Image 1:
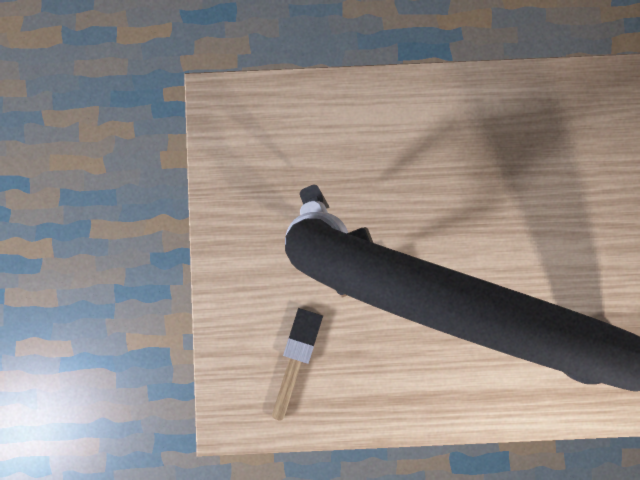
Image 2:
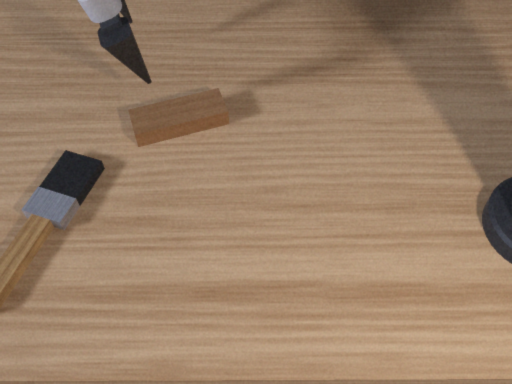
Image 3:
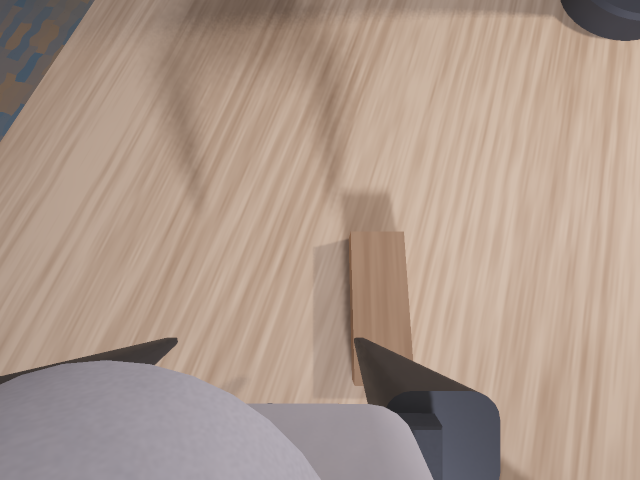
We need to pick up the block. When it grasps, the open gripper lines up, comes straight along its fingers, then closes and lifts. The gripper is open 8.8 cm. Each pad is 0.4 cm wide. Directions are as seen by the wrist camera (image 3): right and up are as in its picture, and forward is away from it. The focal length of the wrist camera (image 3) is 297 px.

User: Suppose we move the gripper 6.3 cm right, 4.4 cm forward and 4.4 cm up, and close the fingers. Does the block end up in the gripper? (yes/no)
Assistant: yes

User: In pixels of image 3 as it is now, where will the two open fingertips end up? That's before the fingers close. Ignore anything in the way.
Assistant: (307, 249) and (444, 248)

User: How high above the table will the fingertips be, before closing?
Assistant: 1.3 cm

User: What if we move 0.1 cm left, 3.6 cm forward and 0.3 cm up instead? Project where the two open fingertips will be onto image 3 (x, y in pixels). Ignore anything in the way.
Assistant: (204, 316) and (346, 316)

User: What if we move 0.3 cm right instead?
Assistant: (183, 340) and (359, 340)
